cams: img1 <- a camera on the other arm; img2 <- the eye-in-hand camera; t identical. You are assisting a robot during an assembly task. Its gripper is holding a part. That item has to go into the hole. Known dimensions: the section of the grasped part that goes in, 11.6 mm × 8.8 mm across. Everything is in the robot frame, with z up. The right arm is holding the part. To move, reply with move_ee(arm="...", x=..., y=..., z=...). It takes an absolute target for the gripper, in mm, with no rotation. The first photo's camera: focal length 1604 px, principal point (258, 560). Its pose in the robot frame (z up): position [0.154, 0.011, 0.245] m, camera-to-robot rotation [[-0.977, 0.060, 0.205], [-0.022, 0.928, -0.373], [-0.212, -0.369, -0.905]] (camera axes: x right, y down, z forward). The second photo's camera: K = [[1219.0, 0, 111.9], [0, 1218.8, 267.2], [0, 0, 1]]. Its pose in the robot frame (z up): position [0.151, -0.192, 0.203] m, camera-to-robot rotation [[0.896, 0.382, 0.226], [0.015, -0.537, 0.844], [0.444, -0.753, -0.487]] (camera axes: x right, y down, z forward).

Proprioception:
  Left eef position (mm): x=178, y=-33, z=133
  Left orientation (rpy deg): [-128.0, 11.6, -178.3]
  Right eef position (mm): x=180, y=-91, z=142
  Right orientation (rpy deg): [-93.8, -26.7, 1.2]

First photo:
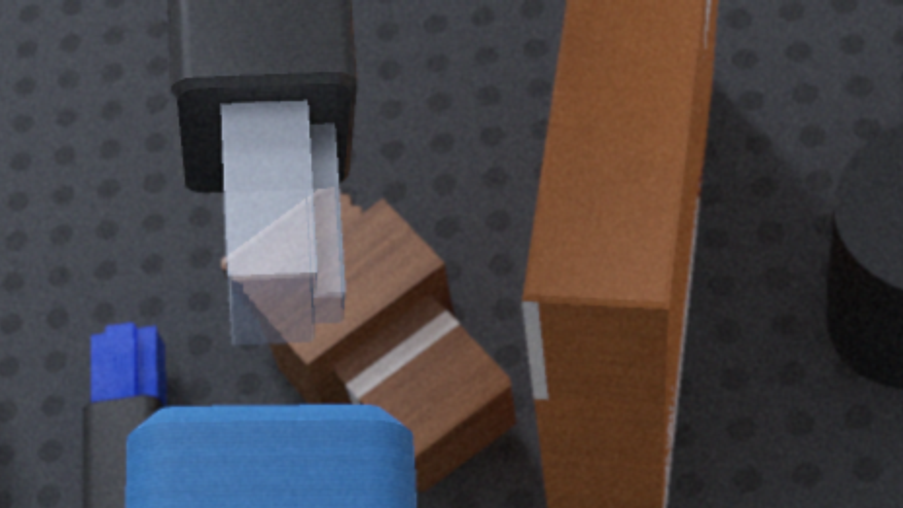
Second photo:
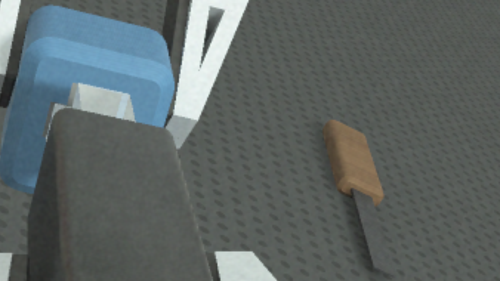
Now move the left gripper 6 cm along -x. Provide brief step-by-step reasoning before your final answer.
Now at x=178, y=-33, z=133
Move by x=-60, y=0, z=0
x: 178 - 60 = 118
y: -33 + 0 = -33
z: 133 + 0 = 133
Answer: move_ee(arm="left", x=118, y=-33, z=133)
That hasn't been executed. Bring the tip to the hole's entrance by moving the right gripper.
move_ee(arm="right", x=181, y=-81, z=138)
